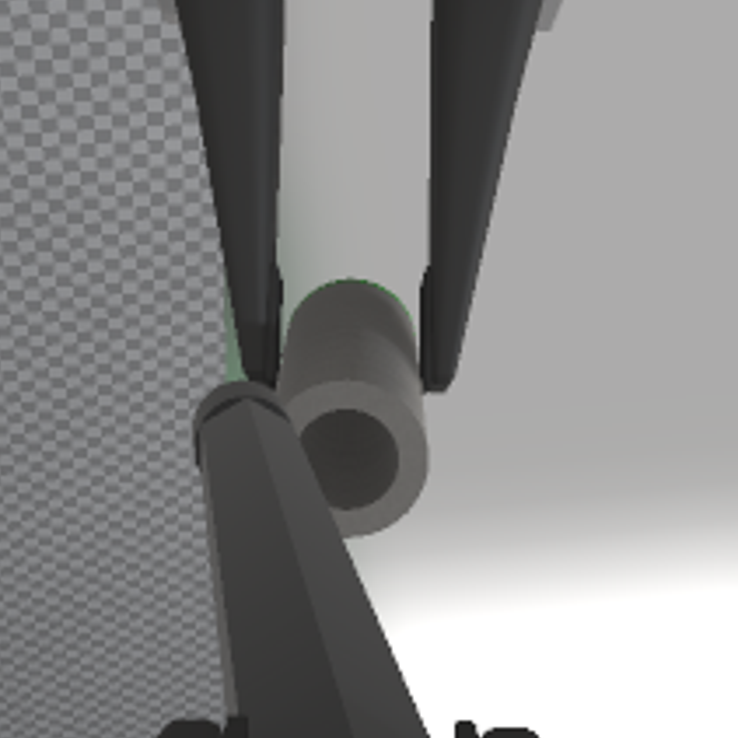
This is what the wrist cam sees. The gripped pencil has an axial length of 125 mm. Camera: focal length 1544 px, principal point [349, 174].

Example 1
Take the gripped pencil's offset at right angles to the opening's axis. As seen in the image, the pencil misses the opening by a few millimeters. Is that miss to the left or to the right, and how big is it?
To the left, 12 mm
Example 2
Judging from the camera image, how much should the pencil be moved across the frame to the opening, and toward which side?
12 mm toward the right
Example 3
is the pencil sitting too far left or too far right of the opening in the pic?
too far left
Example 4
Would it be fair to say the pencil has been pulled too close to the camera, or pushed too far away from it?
pulled
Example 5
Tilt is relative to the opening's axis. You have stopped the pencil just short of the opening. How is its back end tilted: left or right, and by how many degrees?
Right, 6°
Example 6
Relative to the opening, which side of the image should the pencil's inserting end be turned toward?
Right
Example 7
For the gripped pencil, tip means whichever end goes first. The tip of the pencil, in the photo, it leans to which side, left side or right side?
left
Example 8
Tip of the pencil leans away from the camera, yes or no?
Yes
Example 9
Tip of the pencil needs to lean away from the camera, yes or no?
No
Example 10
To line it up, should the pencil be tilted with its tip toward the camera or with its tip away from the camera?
Tilt it 9° with its tip toward the camera.
